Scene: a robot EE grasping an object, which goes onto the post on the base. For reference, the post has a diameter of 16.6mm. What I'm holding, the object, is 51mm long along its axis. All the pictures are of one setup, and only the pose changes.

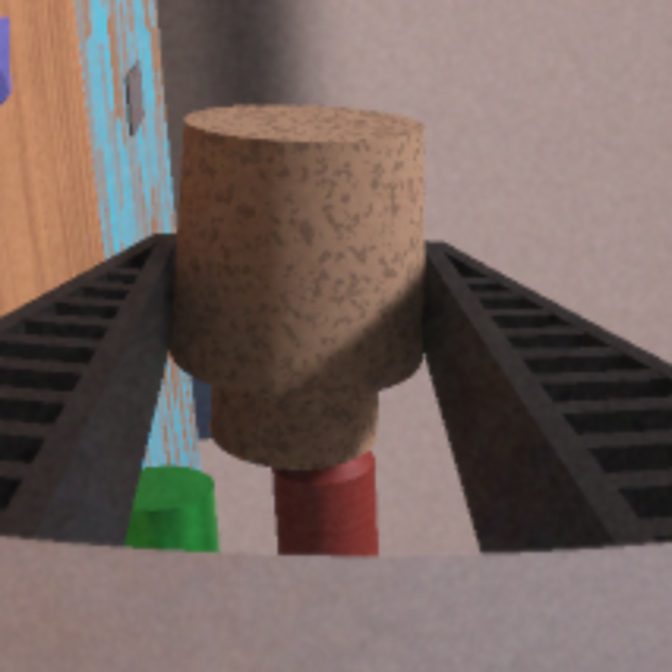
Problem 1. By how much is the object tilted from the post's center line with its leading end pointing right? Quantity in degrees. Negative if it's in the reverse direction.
-5
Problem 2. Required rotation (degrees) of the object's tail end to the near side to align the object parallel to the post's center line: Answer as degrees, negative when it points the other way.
0
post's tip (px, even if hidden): (322, 450)

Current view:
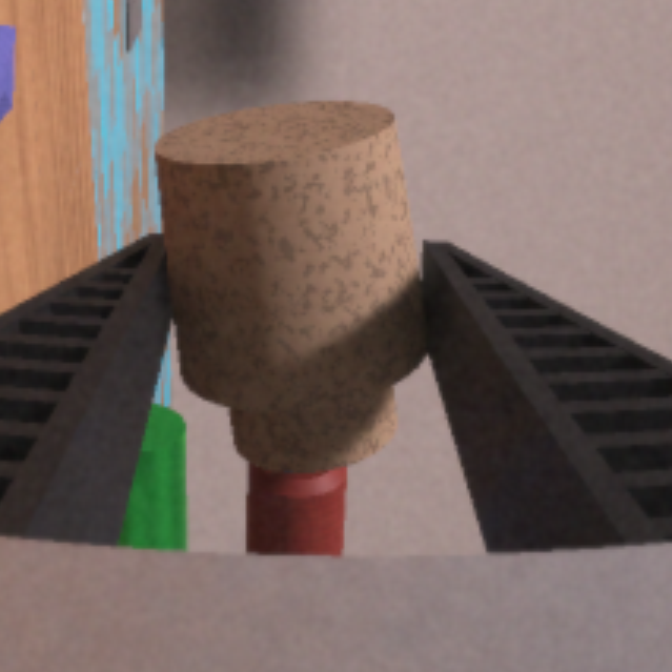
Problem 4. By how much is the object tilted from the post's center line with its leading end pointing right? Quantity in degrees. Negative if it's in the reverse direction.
9
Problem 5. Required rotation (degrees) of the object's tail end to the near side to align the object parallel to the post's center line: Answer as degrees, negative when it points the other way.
3
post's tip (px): (297, 459)

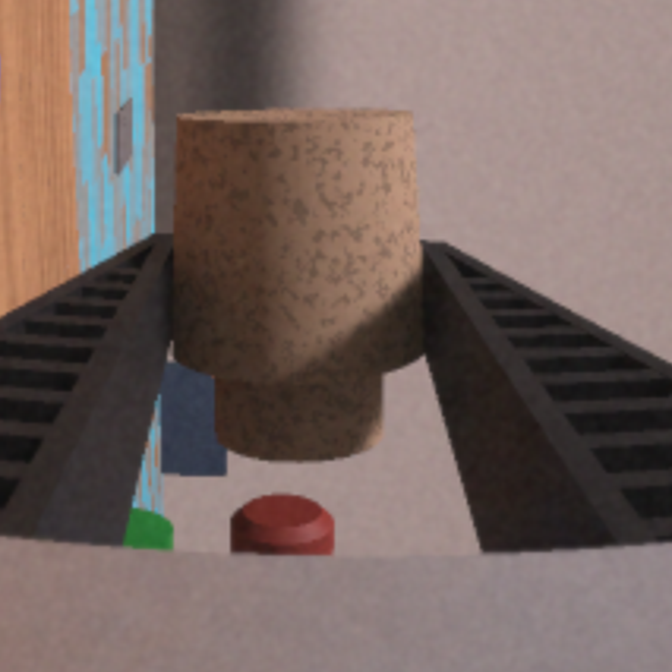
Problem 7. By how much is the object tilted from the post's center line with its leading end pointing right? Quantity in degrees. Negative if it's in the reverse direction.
2
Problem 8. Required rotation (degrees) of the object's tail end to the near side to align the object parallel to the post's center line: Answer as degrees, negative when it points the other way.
3
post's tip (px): (282, 510)

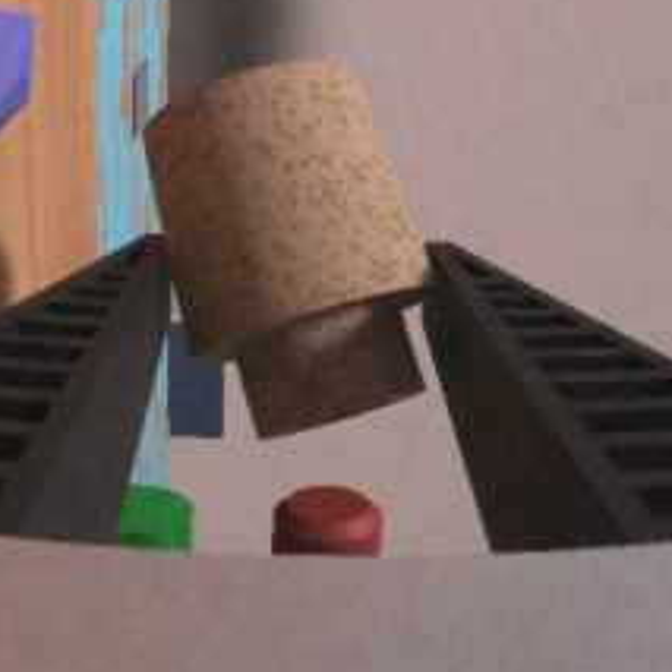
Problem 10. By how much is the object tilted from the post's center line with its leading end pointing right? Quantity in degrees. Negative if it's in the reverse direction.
19
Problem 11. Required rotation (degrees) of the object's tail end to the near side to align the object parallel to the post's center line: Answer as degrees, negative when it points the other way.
26
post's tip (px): (328, 503)

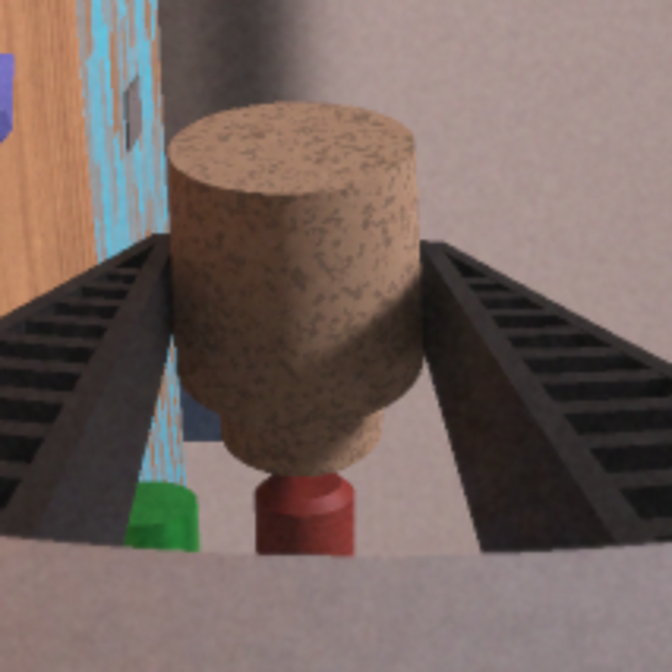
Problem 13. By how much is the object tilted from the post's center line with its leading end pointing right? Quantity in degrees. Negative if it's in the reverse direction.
1
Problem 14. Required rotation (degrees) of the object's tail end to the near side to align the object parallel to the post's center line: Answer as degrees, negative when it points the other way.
-12
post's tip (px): (304, 482)

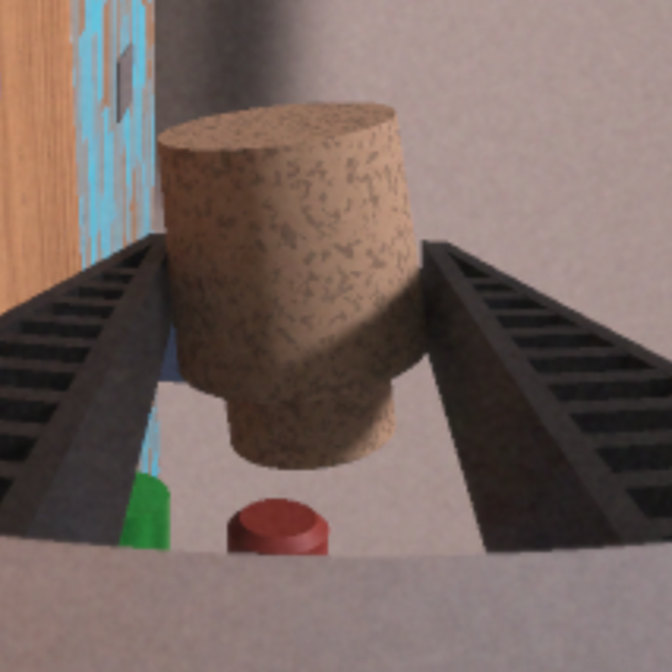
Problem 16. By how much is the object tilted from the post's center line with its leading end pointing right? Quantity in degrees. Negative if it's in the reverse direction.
8
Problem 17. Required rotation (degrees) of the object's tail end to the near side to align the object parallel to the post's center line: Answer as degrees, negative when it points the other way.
2
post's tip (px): (278, 517)

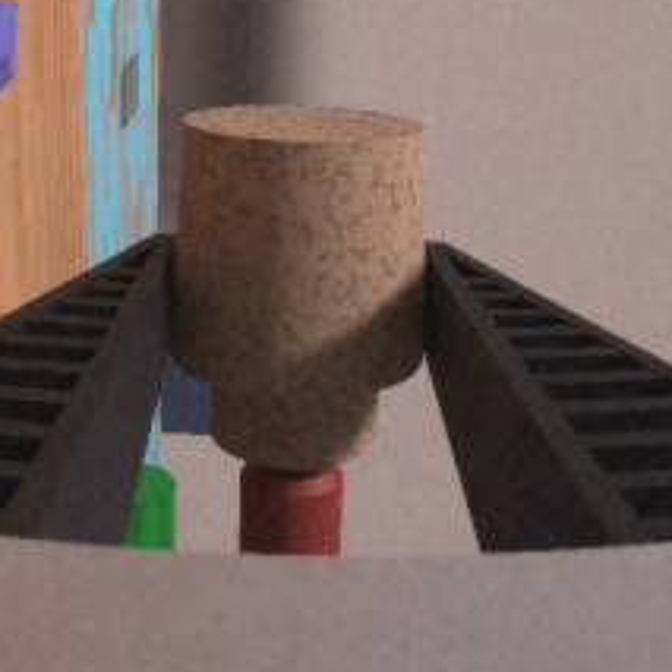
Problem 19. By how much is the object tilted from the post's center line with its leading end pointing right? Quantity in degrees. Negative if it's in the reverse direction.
0
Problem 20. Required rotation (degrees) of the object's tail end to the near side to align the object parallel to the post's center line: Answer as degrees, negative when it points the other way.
0
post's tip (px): (292, 463)

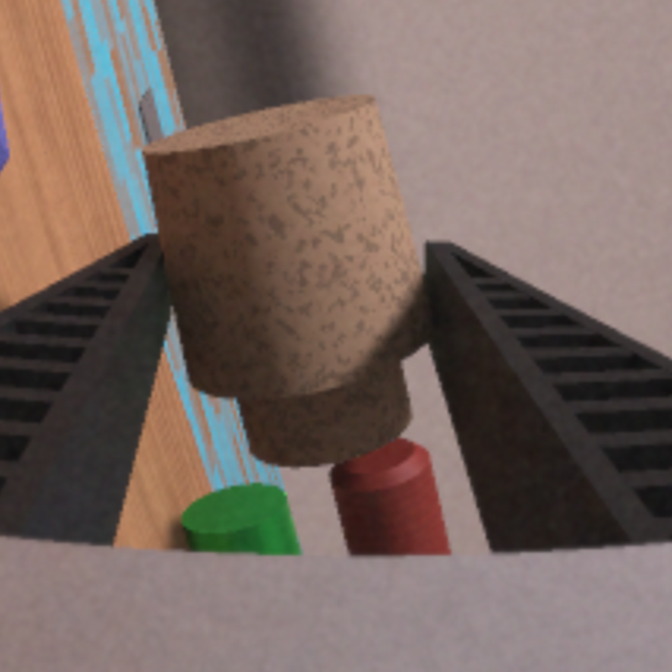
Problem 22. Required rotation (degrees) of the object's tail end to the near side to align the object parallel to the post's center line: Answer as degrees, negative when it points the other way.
2
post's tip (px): (376, 454)
